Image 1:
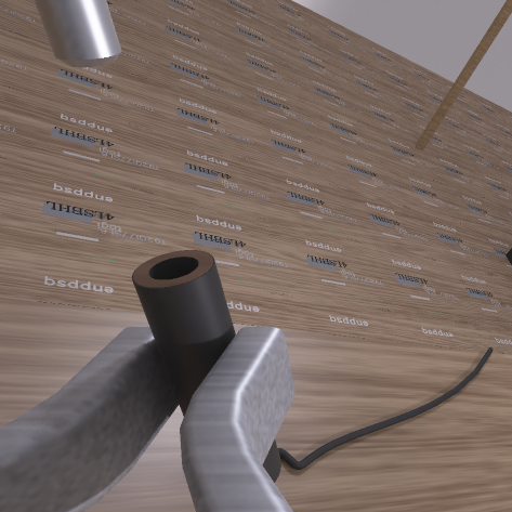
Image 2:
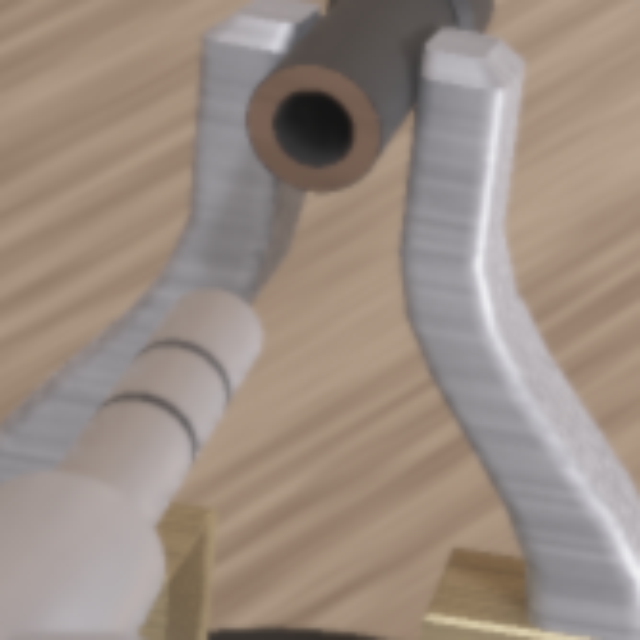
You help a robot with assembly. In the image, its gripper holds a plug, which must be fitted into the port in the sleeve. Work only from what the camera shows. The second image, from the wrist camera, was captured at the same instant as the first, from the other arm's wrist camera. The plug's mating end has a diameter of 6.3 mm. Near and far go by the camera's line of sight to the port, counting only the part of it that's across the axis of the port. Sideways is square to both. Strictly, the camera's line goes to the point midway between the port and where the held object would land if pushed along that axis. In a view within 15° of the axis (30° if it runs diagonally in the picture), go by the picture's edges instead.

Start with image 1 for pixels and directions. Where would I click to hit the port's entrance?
(174, 268)
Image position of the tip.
(92, 62)
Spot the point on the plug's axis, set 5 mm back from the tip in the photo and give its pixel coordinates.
(75, 13)
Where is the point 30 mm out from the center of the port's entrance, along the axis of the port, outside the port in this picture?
(101, 46)
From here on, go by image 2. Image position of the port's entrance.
(313, 128)
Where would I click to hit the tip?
(218, 325)
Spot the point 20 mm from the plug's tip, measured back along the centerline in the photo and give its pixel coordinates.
(125, 467)
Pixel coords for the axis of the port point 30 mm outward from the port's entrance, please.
(200, 269)
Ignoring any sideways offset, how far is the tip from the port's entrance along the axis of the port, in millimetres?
29.0 mm
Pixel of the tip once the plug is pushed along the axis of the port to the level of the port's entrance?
(324, 182)
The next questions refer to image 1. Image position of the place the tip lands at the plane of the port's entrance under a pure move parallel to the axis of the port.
(167, 284)
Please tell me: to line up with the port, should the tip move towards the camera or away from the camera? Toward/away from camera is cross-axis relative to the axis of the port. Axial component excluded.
Away
